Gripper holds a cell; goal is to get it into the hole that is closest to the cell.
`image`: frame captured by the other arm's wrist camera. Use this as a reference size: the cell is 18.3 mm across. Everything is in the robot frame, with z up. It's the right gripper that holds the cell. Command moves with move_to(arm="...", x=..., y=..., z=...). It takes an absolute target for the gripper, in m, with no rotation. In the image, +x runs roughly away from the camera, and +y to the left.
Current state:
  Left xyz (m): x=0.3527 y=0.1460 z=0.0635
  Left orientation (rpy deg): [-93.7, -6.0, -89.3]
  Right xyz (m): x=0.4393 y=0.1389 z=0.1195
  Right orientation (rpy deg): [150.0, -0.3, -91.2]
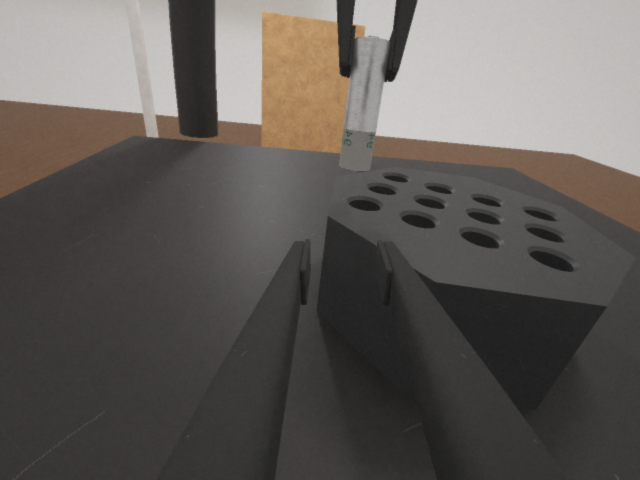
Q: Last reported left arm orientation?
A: [-93.7, -6.0, -89.3]
